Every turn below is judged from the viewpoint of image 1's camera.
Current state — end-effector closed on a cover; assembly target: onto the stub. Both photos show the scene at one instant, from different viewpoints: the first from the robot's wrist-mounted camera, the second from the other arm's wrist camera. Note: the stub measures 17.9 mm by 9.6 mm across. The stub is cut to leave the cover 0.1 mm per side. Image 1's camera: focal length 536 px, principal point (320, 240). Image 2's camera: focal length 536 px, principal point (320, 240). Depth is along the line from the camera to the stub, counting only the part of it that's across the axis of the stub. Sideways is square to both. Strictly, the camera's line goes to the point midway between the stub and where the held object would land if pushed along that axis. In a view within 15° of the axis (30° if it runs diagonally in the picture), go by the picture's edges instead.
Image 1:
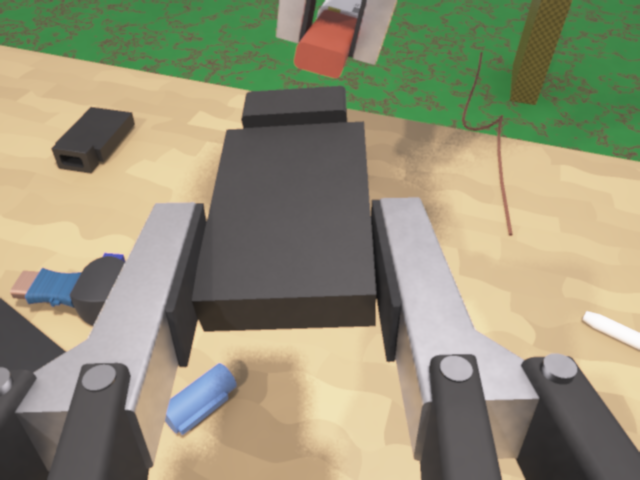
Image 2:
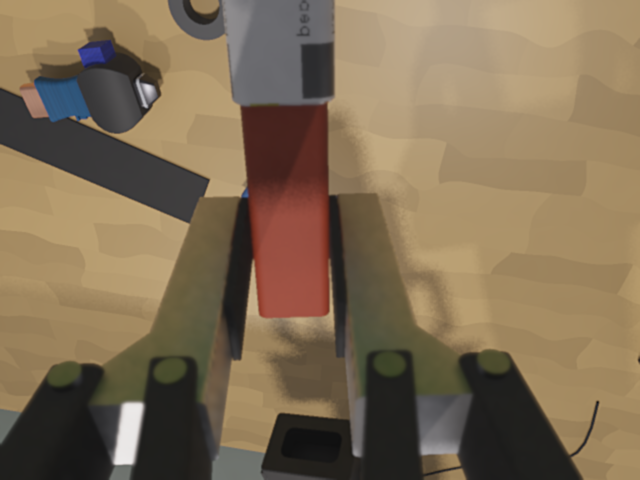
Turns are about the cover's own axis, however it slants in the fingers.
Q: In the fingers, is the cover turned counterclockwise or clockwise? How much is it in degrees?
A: counterclockwise, 4°

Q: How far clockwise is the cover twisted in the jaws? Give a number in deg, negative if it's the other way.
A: -4
